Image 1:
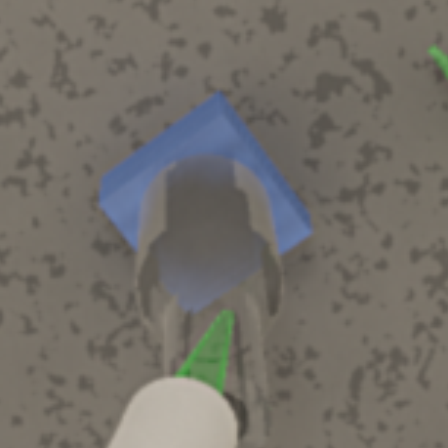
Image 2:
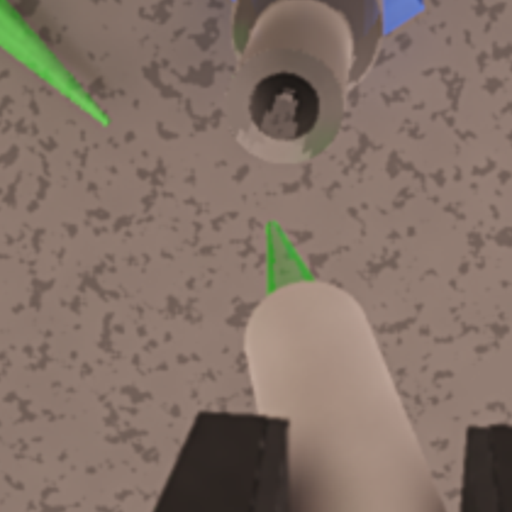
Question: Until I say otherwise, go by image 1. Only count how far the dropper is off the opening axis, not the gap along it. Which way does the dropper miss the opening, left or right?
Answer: right

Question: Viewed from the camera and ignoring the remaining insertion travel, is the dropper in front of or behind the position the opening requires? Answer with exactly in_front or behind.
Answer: in_front

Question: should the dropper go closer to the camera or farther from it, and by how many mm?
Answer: farther from the camera, 16.9 mm

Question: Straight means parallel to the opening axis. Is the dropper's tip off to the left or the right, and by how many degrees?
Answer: The right, 10°

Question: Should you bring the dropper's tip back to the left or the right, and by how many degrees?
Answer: The left, 10°
